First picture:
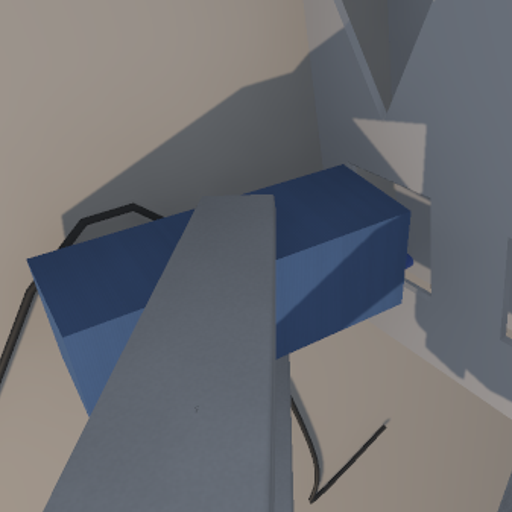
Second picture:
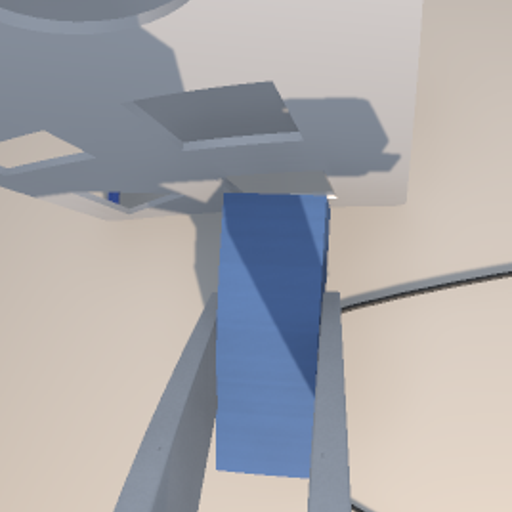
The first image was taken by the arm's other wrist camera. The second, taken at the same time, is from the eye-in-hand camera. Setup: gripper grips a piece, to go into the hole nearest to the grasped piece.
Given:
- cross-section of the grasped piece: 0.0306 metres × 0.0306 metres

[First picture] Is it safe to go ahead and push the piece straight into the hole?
No. Tilt the piece's rear end 5.8° down in the image, pivoting on its tip. Twist it 5.5° counterclockwise, as seen from its rear end. Move the piece 1.6 mm down in the image and 2.1 mm towards the camera. Then slide it straight in.
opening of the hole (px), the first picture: (388, 231)
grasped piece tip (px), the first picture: (372, 233)
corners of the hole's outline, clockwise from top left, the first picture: (349, 165), (427, 200), (428, 298), (357, 256)
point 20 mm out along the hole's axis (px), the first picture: (333, 260)
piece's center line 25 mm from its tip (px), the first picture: (297, 261)
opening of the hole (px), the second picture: (279, 188)
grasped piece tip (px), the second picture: (281, 201)
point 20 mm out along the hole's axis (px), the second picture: (278, 249)
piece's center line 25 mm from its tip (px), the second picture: (276, 278)
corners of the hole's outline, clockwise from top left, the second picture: (216, 178), (321, 171), (334, 198), (247, 202)
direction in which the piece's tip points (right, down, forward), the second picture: [0.06, -0.99, -0.10]
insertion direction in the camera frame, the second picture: [0.00, -1.00, -0.02]
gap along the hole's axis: 3.8 mm
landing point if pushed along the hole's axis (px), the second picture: (281, 190)
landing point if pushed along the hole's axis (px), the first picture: (382, 228)
